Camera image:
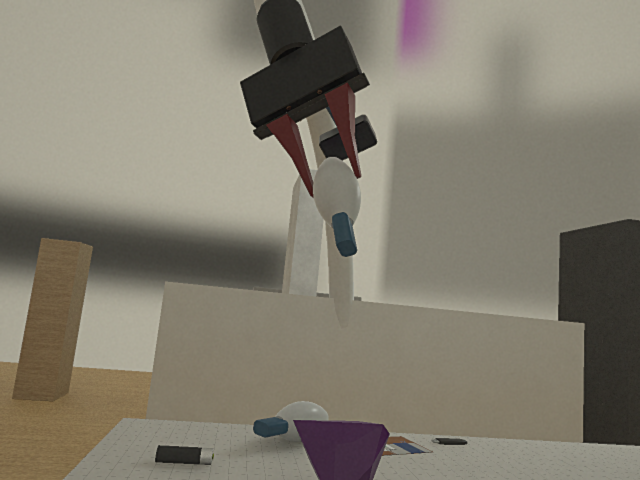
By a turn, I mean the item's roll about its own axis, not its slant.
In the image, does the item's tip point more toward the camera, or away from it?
toward

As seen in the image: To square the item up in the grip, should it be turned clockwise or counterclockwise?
counterclockwise

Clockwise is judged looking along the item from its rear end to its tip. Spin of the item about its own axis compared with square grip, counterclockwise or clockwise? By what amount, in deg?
8° counterclockwise

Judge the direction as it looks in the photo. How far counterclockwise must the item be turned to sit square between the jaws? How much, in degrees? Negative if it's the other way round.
8
